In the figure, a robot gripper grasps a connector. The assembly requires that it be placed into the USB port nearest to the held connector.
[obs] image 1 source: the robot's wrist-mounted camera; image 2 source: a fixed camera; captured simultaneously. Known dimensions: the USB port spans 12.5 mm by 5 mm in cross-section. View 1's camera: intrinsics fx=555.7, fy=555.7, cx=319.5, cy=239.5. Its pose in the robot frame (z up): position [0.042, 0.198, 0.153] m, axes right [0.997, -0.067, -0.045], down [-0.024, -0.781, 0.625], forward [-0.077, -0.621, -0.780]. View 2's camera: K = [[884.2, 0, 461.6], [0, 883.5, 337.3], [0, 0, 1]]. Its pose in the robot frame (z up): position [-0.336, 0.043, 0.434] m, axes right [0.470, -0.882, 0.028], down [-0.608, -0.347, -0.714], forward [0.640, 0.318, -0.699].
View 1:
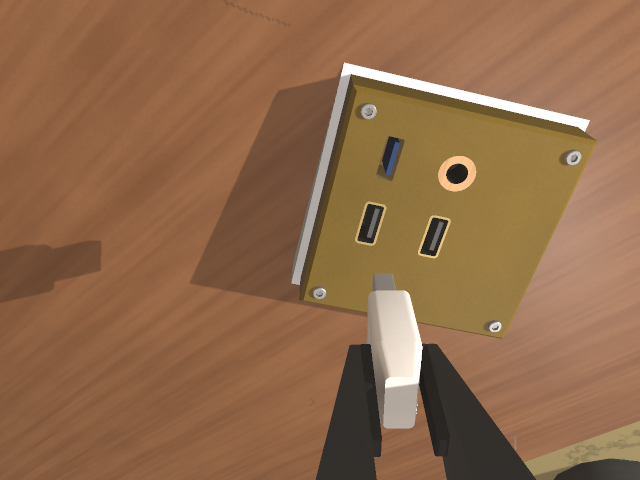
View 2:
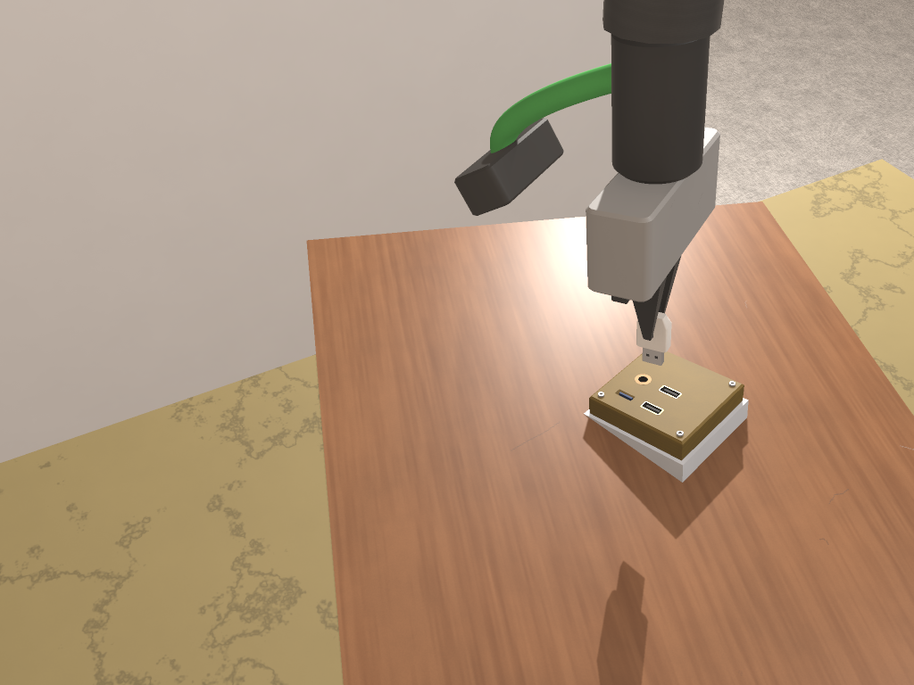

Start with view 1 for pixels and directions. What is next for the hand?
Twist the connector 14° clockwise, as seen from its tail end. Then slide it straight in.
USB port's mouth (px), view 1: (370, 224)
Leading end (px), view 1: (381, 294)
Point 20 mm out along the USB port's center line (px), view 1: (376, 258)
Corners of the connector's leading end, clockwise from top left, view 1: (372, 272), (392, 272), (390, 315), (371, 315)
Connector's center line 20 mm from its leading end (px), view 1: (391, 349)
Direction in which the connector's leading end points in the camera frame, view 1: [0.00, -0.47, 0.88]
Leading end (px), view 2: (653, 361)
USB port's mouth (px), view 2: (652, 408)
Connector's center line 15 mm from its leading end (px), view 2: (653, 341)
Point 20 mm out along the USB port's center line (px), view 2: (652, 383)
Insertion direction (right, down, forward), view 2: [0.11, 0.80, 0.59]
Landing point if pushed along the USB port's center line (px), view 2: (651, 408)
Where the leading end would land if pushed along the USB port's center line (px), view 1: (369, 223)

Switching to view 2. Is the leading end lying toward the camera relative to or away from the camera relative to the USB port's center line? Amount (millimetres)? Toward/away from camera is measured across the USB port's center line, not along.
0 mm
